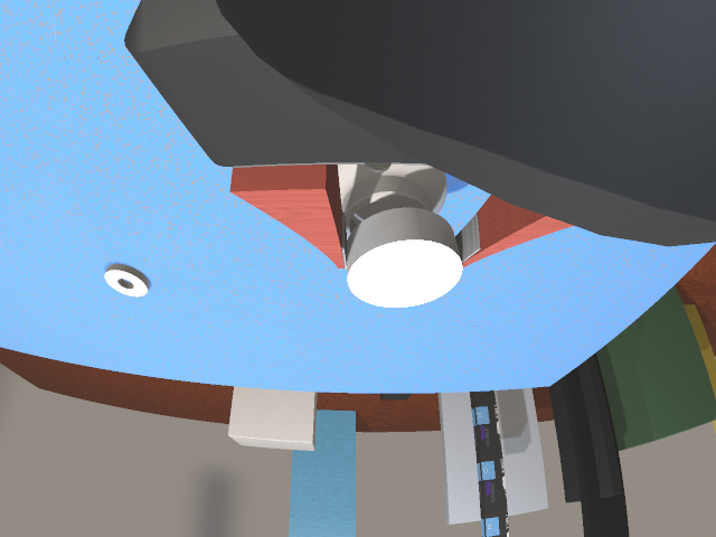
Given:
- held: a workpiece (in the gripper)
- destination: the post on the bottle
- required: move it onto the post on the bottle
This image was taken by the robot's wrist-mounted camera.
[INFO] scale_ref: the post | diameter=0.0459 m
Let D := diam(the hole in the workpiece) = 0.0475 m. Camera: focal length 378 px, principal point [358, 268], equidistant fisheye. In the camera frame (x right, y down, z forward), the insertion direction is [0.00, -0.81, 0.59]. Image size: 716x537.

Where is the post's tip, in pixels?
[387, 227]

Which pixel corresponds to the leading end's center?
[400, 246]

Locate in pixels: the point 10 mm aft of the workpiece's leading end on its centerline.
[403, 263]

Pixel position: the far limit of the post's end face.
[390, 254]

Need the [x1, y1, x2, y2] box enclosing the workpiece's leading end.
[346, 207, 454, 277]

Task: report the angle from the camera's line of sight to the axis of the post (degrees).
48

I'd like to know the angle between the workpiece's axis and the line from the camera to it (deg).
51

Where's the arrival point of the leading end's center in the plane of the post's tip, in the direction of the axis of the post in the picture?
[399, 228]

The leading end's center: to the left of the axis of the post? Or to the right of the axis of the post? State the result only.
right

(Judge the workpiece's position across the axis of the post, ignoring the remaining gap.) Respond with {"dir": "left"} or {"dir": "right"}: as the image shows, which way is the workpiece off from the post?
{"dir": "right"}

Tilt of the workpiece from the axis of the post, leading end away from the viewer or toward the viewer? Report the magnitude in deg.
0°

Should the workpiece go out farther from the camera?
No

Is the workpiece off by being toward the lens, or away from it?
Away from the lens, 1 mm.

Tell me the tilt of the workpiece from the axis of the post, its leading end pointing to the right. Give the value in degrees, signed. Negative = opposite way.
-3
